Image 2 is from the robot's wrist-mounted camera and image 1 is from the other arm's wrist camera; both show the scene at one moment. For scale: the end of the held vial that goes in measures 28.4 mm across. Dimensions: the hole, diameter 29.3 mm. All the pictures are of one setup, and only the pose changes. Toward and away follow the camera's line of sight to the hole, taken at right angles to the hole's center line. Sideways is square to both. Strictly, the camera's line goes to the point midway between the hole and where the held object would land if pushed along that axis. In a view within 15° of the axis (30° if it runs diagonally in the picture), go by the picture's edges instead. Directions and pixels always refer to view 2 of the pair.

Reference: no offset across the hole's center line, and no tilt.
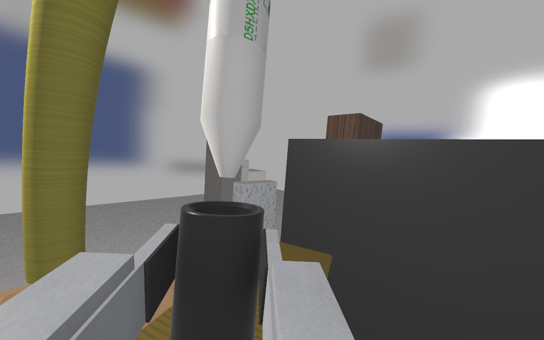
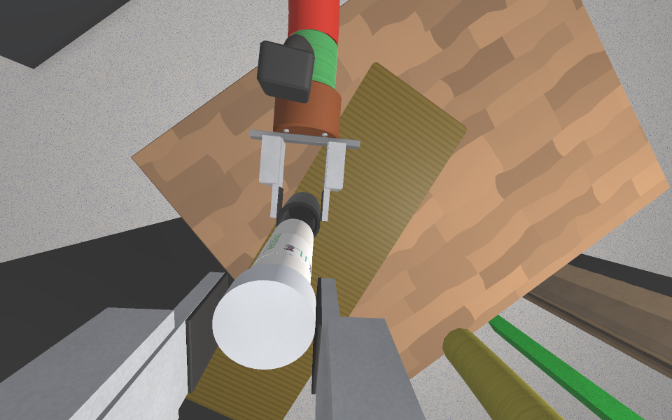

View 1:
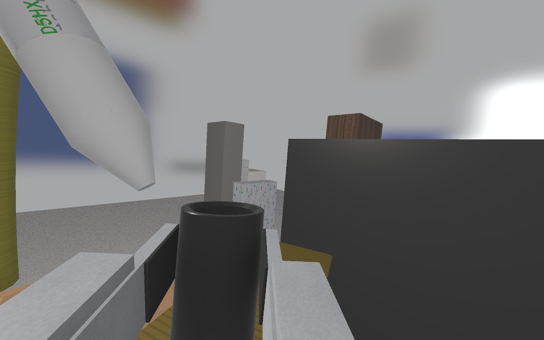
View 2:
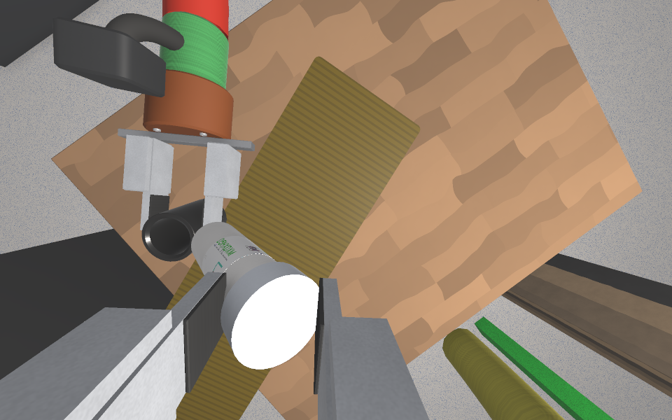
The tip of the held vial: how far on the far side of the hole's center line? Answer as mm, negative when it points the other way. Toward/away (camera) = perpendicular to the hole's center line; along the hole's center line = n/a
-31
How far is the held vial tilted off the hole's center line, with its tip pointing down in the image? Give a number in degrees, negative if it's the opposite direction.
-17
